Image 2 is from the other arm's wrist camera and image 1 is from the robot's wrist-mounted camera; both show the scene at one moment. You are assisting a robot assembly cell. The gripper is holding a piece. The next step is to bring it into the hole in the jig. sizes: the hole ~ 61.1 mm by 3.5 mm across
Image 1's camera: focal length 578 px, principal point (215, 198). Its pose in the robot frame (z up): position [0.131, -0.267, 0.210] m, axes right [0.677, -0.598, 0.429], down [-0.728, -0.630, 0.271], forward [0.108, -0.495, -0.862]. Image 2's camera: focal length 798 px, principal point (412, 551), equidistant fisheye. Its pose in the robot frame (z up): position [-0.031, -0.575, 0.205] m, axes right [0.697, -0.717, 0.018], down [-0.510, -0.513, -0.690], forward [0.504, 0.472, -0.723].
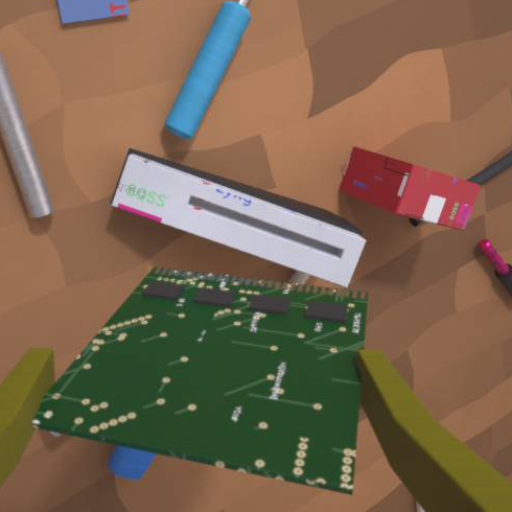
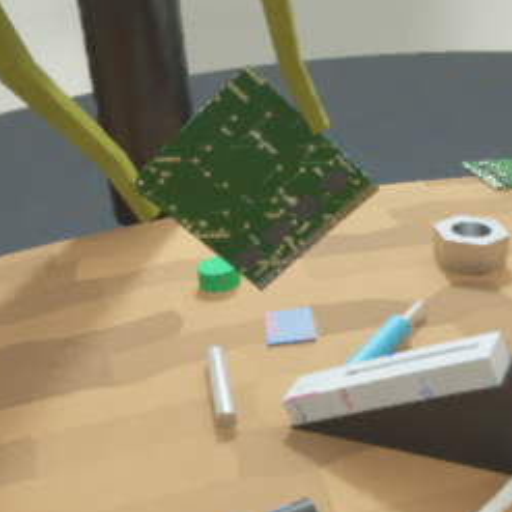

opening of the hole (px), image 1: (266, 228)
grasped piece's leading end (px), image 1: (255, 281)
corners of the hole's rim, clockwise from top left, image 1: (190, 196), (343, 250), (340, 259), (187, 205)
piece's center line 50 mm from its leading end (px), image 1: (201, 399)
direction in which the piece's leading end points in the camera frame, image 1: [0.28, -0.33, 0.90]
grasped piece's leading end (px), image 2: (318, 240)
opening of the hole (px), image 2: (407, 359)
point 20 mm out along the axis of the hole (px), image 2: (387, 316)
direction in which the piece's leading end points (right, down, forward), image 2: [0.64, 0.46, 0.62]
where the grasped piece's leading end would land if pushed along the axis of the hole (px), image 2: (383, 372)
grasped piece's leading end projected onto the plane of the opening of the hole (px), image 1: (239, 236)
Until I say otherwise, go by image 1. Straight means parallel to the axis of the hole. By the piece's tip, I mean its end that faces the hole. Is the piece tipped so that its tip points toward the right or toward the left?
Its tip points toward the right.
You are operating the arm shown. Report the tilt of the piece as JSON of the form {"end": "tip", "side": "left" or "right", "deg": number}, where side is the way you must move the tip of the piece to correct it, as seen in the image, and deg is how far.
{"end": "tip", "side": "left", "deg": 18}
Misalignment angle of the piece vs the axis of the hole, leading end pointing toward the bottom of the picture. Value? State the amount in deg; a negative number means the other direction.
-11
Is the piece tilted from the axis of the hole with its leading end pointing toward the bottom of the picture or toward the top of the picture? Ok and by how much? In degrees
up, 11°
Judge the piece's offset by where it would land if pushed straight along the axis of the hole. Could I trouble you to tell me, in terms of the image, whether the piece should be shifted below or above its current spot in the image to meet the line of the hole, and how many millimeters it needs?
Above, 3.1 mm
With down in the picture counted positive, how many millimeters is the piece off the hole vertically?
3.1 mm
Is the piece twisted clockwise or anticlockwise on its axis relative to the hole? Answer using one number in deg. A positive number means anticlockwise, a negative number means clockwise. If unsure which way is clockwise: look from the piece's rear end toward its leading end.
19
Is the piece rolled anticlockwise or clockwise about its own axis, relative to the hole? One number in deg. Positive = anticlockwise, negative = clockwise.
19
